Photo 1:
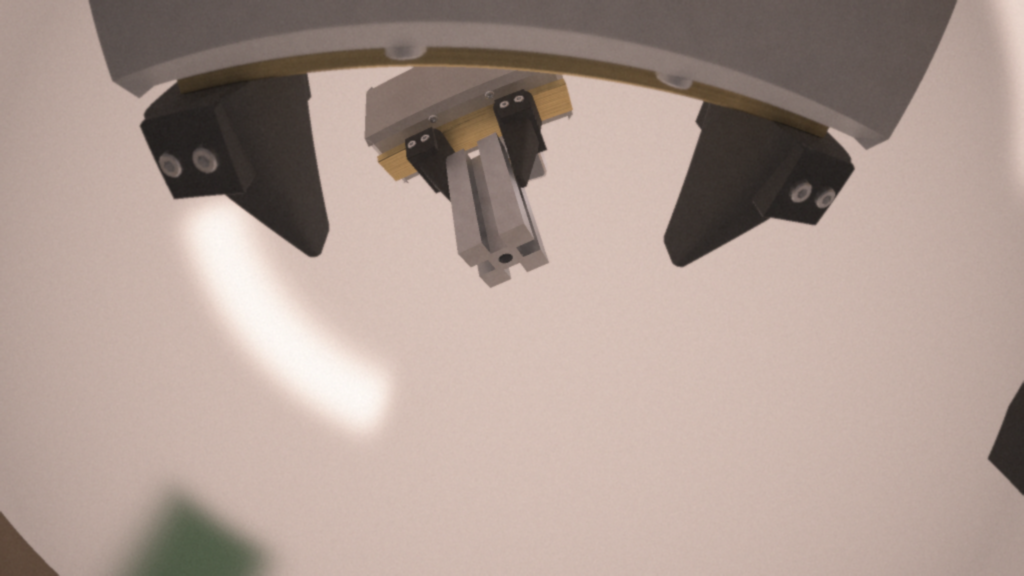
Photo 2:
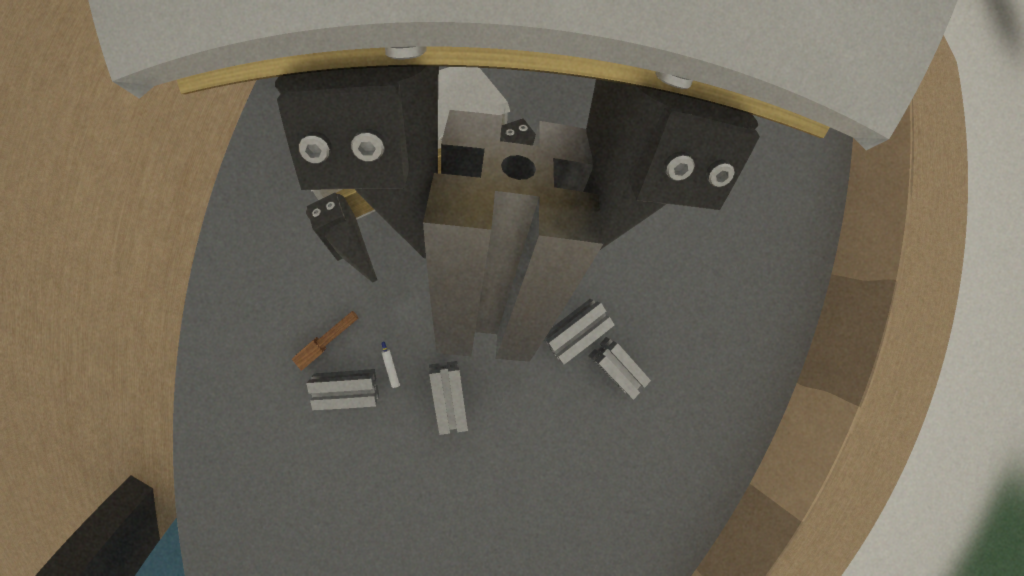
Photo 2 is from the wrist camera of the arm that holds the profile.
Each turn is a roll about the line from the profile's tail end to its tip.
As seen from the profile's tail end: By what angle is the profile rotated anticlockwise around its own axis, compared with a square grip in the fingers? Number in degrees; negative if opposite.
-5
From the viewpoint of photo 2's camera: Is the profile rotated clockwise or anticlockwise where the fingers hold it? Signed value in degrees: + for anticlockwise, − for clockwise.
-5
